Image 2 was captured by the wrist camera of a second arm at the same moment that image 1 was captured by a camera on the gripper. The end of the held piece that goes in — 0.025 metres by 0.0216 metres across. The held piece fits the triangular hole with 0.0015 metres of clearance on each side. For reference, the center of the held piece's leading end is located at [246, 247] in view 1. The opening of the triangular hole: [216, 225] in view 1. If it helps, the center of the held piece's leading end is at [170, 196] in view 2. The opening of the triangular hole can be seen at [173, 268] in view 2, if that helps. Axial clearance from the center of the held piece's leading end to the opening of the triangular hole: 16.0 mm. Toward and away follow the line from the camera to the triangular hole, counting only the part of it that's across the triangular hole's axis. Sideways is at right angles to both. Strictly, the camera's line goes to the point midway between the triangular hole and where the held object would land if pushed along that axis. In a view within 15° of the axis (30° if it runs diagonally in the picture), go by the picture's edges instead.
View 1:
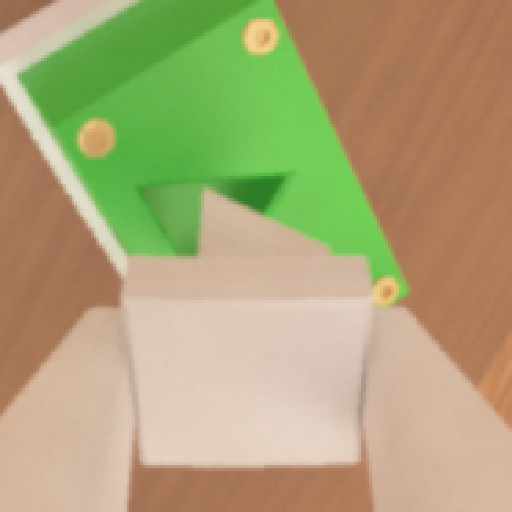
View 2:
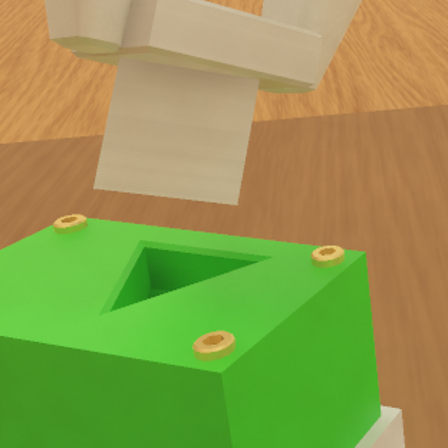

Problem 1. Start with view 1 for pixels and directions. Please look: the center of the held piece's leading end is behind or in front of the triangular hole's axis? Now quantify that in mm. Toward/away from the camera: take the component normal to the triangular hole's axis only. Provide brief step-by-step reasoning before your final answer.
View 1: leading end at [246, 247], triangular hole at [216, 225]
View 2: leading end at [170, 196], triangular hole at [173, 268]
Let g be the gap along the axis, d the offset away from view 1's camera, and s the offset downward in view 1
s ≈ -0.8 mm
In view 1 it looks 6.5 mm out along the axis: 0.52 g + 0.85 d = 6.5
In view 2 it looks 13.9 mm out along the axis: 0.91 g + 0.2 d + 0.35 s = 13.9
Solving: g = 16.1 mm, d = -2.2 mm
Final answer: 2.2 mm in front
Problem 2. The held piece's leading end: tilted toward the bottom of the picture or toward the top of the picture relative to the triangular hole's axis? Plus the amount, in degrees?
25 degrees up
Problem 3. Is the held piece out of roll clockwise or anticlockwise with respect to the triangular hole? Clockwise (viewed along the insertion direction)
Clockwise
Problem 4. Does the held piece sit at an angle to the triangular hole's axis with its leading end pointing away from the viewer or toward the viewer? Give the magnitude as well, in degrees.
7 degrees away
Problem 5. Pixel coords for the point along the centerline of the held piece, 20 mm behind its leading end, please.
[247, 321]
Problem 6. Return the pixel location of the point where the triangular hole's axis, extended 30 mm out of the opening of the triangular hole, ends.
[286, 291]
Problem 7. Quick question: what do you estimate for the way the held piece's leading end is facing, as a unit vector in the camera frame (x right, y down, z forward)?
[-0.06, -0.37, 0.93]
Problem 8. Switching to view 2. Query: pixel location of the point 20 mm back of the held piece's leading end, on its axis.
[189, 97]
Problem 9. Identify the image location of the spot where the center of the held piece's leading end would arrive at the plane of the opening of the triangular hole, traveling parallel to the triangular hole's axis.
[182, 270]
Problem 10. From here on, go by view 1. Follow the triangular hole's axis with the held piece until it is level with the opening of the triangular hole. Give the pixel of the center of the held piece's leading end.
[212, 215]
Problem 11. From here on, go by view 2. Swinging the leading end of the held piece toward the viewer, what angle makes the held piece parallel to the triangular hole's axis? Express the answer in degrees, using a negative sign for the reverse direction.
-19
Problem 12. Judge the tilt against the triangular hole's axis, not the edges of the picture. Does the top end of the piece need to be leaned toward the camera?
Yes
